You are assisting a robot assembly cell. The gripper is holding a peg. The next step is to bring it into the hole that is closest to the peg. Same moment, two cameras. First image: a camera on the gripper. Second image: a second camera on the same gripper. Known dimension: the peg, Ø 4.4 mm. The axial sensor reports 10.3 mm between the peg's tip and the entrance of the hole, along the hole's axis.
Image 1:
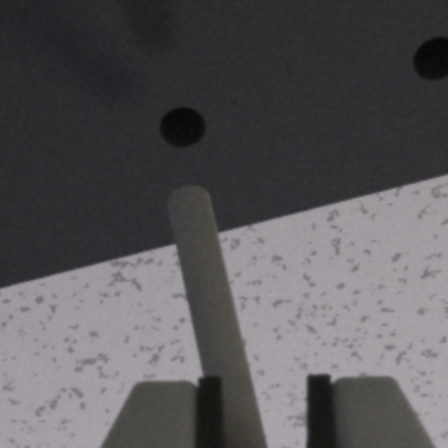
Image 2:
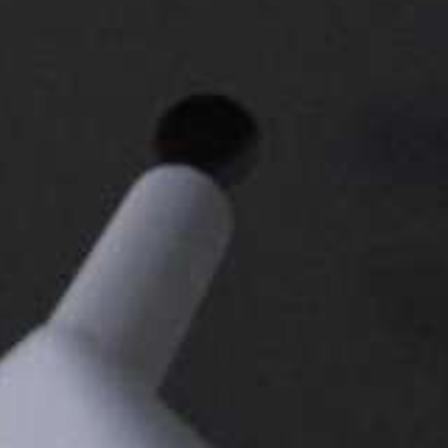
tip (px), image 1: (188, 199)
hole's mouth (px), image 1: (182, 127)
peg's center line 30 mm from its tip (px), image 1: (240, 438)
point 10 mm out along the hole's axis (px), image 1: (187, 185)
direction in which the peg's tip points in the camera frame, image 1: [-0.17, -0.85, 0.50]
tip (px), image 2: (180, 215)
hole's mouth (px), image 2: (209, 145)
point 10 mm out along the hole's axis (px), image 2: (204, 238)
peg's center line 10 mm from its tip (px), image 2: (126, 313)
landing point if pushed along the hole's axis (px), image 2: (188, 120)
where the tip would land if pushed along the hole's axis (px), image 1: (182, 139)
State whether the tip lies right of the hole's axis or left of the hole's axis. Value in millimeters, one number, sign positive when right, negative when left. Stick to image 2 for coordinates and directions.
-1
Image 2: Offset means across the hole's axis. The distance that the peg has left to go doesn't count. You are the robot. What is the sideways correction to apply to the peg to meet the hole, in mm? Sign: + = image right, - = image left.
+1 mm
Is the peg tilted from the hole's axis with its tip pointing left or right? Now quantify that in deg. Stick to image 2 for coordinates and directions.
right, 10 degrees
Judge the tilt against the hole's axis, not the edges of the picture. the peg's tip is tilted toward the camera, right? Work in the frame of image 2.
no
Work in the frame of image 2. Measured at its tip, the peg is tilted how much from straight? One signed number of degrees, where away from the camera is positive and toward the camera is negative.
+2°
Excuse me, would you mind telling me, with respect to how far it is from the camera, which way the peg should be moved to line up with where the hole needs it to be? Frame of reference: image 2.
Farther from the camera
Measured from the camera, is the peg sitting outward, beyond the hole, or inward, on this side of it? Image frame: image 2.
Inward
